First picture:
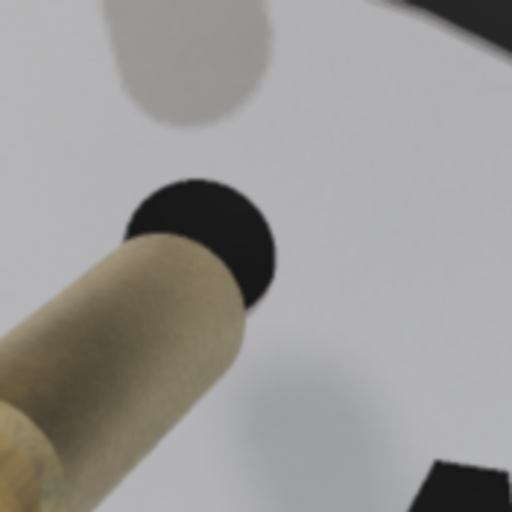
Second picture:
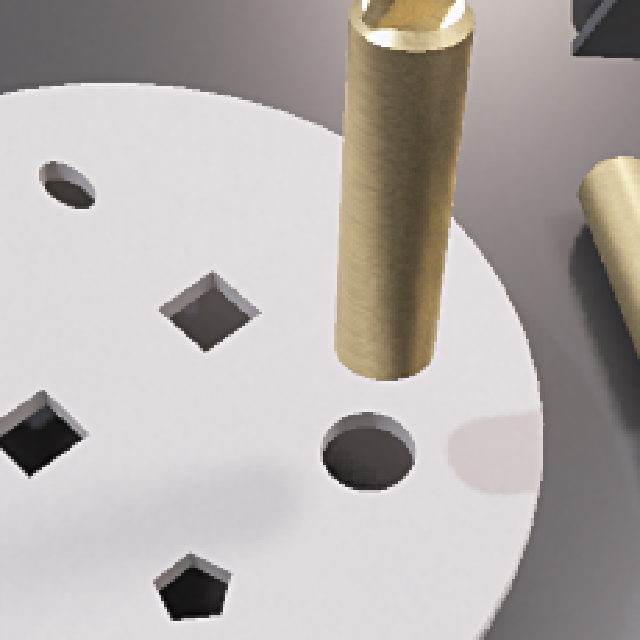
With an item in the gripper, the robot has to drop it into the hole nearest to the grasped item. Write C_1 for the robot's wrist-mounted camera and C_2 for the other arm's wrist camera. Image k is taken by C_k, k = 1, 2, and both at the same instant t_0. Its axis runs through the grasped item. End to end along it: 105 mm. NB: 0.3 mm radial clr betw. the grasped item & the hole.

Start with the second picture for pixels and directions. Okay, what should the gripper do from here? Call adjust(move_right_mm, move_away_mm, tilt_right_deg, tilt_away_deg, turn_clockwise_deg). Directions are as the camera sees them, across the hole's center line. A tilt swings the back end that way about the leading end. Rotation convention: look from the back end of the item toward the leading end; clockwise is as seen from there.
adjust(-1.0, 0.0, 0, -9, 0)
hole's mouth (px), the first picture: (198,257)
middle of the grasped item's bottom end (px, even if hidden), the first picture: (169,312)
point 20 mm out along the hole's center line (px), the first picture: (173,317)
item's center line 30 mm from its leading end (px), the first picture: (50,420)
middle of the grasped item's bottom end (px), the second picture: (383,353)
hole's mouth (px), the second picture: (368,451)
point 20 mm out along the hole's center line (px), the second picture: (375,363)
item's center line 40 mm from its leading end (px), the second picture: (407,68)
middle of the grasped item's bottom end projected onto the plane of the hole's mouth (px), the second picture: (375,451)
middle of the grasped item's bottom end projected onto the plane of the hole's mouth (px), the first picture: (198,245)
